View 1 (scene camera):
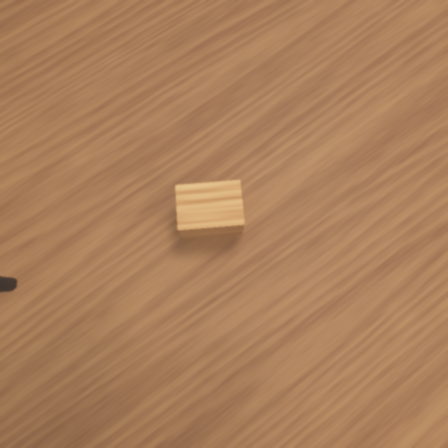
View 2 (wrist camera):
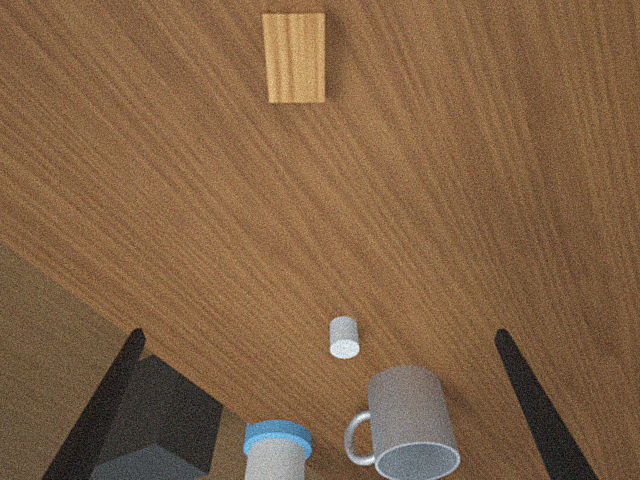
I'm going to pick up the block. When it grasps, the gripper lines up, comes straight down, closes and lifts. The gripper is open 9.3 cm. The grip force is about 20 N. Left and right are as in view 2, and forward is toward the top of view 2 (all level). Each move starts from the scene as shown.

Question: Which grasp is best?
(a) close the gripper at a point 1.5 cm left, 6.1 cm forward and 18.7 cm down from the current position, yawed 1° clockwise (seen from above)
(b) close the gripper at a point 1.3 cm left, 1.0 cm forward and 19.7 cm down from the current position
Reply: (b)

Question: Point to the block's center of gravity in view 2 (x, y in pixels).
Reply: (296, 53)

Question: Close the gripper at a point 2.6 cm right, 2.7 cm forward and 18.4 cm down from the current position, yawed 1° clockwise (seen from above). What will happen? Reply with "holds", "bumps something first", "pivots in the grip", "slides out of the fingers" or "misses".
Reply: bumps something first

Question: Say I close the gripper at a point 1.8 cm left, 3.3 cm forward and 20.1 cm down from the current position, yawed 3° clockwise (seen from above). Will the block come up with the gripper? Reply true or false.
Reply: true

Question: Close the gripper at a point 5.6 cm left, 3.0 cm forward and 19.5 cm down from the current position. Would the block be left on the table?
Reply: Yes.

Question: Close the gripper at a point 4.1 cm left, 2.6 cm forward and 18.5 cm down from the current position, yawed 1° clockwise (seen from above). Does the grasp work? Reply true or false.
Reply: true

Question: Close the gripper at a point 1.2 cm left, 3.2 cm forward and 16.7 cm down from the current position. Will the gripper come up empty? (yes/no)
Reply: yes

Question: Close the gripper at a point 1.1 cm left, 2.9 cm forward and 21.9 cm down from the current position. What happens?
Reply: A finger hits the table on the way in.
